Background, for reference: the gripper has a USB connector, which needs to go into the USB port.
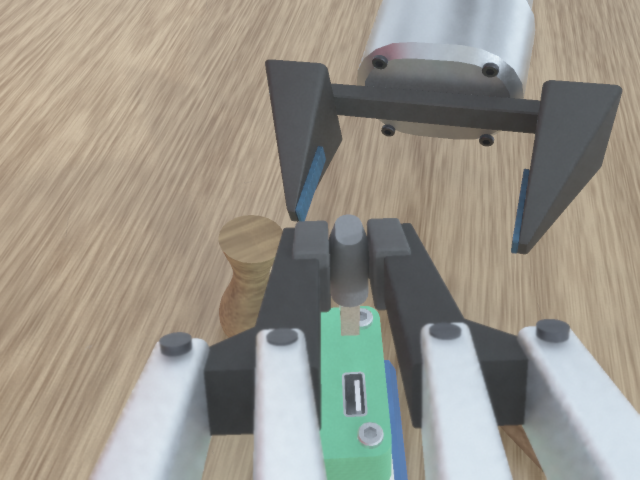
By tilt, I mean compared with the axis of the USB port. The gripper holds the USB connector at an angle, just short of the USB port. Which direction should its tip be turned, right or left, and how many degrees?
Right, 2.3 degrees

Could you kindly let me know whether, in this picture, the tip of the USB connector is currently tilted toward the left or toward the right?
The tip is tilted toward the left.

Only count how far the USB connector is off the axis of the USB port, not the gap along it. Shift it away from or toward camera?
Toward

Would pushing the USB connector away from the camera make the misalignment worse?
Yes

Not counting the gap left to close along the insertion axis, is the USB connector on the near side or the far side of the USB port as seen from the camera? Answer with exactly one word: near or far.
far
